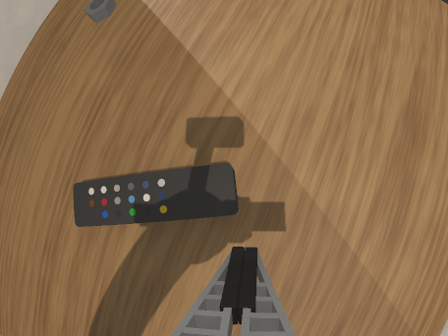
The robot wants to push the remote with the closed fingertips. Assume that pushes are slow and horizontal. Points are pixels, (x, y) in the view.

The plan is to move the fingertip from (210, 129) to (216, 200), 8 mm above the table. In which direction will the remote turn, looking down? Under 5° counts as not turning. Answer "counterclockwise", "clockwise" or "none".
clockwise
